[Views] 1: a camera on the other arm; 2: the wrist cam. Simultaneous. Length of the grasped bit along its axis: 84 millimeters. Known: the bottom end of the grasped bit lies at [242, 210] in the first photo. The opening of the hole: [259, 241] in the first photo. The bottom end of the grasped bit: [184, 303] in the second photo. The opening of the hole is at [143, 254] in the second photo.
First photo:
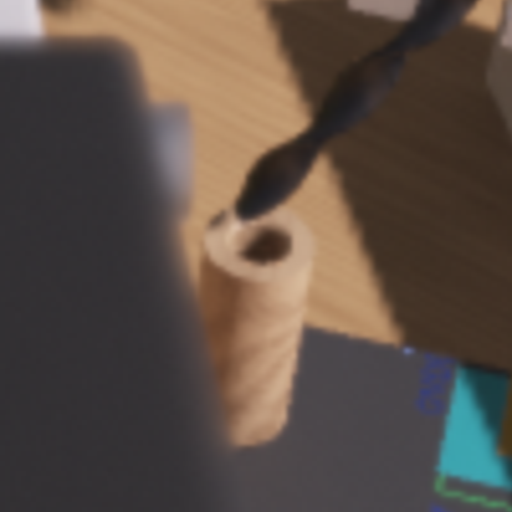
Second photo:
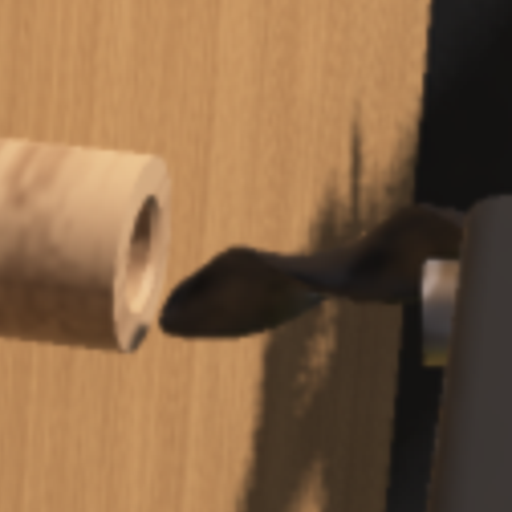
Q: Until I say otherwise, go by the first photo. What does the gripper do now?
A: Tilt the grasped bit's back end 32° to the left and 15° nearer to the camera, pivoting on its leading end. Shift the grasped bit 2.8 mm to the right and 1.8 mm nearer to the camera. Then slide it straight in.

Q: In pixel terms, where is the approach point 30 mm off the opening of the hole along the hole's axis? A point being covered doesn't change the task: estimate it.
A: [284, 75]

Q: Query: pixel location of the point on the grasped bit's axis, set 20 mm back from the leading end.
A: [339, 110]

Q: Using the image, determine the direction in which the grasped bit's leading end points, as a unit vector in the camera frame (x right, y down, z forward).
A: [-0.55, 0.67, 0.50]

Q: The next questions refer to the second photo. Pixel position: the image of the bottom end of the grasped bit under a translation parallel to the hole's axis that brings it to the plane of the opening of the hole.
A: [139, 298]

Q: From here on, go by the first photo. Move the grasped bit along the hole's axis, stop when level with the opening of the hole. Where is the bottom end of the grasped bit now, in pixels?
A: [240, 228]

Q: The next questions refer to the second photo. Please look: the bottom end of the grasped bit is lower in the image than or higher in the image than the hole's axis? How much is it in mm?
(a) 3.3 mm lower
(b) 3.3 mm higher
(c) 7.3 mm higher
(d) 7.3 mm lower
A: a

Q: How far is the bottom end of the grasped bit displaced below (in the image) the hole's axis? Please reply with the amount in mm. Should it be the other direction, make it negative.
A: 3.3
